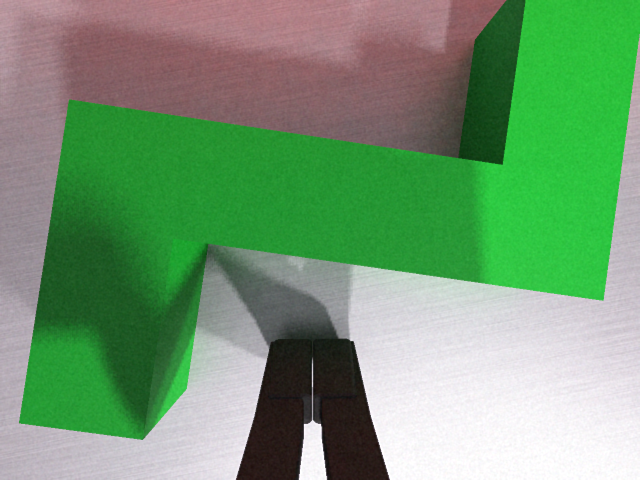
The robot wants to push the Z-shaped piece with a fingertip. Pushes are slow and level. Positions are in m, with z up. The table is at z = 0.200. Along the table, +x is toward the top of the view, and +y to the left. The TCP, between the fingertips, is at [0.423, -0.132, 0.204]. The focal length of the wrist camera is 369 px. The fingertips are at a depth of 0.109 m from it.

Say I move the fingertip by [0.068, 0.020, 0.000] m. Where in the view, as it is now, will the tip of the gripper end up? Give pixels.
[243, 124]

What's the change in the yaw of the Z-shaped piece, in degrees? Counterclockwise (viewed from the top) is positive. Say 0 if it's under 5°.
-26

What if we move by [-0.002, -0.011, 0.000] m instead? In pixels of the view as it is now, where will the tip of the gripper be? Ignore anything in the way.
[348, 360]

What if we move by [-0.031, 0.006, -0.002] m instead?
[294, 455]
